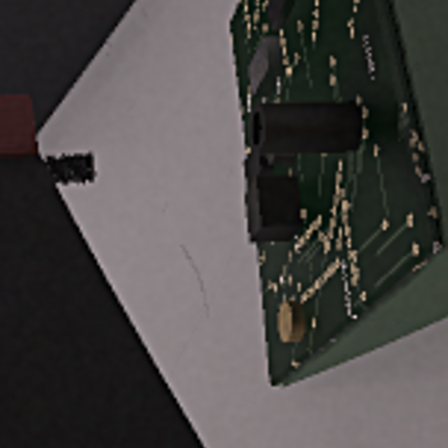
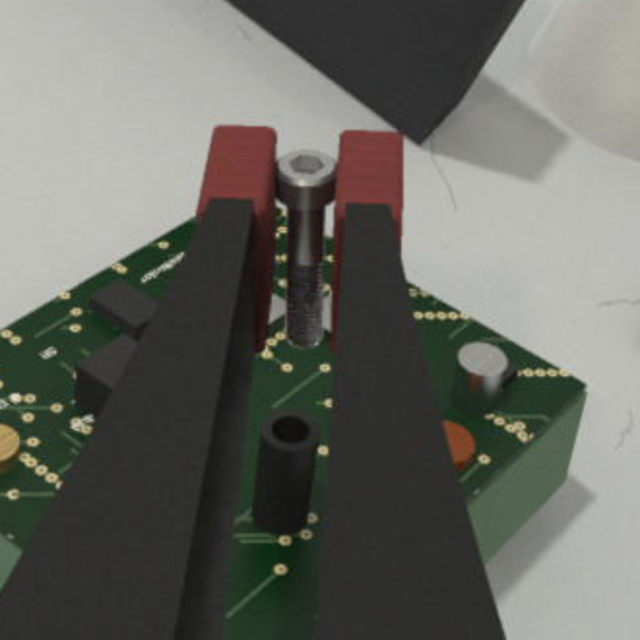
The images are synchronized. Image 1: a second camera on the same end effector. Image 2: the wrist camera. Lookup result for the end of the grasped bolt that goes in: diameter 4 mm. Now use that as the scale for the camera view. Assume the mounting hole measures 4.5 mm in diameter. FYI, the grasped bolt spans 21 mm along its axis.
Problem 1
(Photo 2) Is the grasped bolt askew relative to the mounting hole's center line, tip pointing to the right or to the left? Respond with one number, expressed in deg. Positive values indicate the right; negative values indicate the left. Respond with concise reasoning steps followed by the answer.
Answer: Tip at (304, 336)
20 mm back along its center line: (306, 177)
If it were straight, that would be at (324, 177)
The difference has a component of 17.8 px to the left
At about 10.29 px/mm, that's 17.8 / 10.29 = 1.7 mm
Its back end leans asin(1.7 / 20) = 5° that way, so its tip points to the right
Final answer: 5
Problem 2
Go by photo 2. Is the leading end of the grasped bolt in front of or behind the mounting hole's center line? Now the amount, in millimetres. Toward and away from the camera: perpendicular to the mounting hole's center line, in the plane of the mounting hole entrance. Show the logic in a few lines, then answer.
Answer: Photo 2: tip at (304, 336), mounting hole at (290, 429)
Photo 1: tip at (93, 167), mounting hole at (256, 128)
Let g be the gap along the axis, d the offset away from photo 2's camera, and s the offset to the right in photo 2
s ≈ 0.2 mm
In photo 2 it looks 9.4 mm out along the axis: 0.73 g + 0.69 d = 9.4
In photo 1 it looks 19.2 mm out along the axis: 0.96 g + 0.25 d - 0.13 s = 19.2
Solving: g = 22.7 mm, d = -10.4 mm
Final answer: 10.4 mm in front
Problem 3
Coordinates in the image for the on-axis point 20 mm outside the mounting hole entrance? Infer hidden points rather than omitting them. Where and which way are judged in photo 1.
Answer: (106, 128)
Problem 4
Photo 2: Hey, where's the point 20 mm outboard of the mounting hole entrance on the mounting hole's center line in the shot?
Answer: (307, 295)
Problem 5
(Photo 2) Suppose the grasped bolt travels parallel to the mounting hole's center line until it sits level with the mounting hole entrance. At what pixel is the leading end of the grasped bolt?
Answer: (283, 495)
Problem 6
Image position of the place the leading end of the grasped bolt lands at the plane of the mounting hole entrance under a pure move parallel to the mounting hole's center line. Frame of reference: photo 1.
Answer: (277, 166)
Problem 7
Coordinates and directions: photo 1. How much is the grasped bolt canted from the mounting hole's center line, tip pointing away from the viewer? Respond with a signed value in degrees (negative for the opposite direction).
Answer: -2
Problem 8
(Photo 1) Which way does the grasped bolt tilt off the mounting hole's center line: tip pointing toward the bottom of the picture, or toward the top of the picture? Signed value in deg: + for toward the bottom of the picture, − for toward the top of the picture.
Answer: -5
